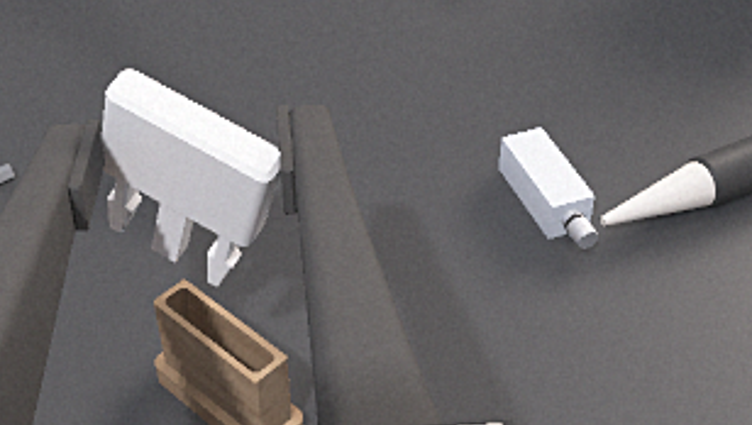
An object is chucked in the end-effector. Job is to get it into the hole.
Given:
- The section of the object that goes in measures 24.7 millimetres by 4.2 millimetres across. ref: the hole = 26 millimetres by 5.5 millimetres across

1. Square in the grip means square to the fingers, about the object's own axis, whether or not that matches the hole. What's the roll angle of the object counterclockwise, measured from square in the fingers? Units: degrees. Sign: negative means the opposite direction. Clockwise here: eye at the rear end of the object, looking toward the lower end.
-31
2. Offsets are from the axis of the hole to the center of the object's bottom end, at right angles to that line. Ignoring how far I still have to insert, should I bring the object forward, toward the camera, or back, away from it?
I should bring it forward.
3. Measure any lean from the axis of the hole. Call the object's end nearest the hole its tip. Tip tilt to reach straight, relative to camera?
16° toward the camera.
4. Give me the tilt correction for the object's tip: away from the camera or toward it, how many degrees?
Toward the camera, 16°
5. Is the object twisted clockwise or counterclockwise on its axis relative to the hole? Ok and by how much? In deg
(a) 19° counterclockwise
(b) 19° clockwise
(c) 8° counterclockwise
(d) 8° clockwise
a
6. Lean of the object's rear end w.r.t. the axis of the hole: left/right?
right
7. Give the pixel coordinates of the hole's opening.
(218, 328)
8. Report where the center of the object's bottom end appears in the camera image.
(169, 248)
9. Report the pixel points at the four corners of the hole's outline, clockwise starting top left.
(161, 301), (183, 285), (277, 357), (255, 375)
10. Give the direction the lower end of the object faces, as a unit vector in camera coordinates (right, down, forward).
[-0.21, 0.54, 0.82]
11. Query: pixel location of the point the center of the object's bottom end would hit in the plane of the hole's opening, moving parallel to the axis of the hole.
(180, 314)
